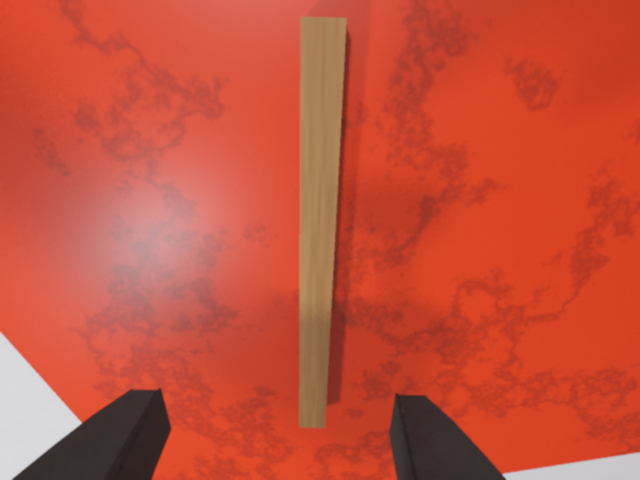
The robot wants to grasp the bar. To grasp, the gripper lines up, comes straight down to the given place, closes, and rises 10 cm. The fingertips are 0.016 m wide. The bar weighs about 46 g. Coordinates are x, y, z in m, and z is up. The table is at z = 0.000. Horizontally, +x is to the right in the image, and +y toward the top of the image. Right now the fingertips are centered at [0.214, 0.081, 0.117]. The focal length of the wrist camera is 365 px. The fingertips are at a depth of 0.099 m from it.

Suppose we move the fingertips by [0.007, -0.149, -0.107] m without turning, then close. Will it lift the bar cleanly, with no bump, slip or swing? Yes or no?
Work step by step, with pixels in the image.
Open fingertips: [273, 419] and [358, 421]
Their height above the table: 0.010 m
Way in: clear.
The fingers overlap it by 0.008 m from their tips.
Width at the pads: 0.017 m
Once gripped, the pads press on it head-on.
Weight: about 46 g
Center of mass: [316, 271], 0.121 m horizontally from the middle of where it's gripped
The pads can hold that.
Answer: Yes

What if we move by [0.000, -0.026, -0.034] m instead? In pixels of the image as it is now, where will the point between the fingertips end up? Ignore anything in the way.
[292, 379]

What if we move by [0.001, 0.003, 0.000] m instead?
[284, 404]

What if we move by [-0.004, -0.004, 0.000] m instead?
[264, 420]
